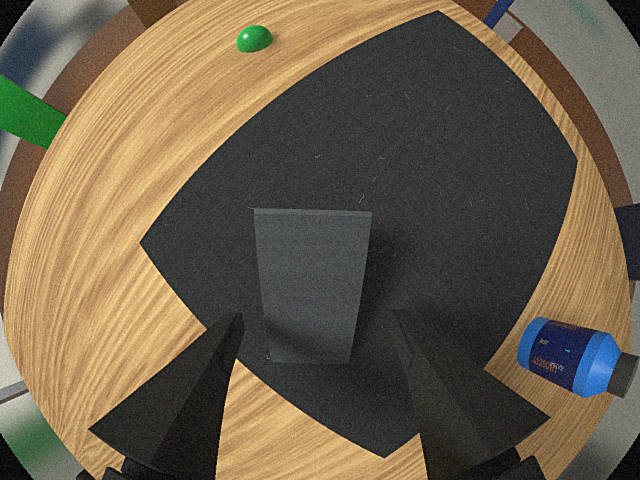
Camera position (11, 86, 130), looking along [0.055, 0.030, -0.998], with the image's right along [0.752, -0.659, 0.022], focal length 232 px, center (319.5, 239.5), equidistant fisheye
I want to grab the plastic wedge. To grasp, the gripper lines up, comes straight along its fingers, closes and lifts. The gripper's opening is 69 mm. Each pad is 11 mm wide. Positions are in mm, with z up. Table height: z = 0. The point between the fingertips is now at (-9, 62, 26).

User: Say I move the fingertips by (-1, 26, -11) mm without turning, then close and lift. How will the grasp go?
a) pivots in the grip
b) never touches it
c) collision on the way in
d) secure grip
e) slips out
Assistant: c
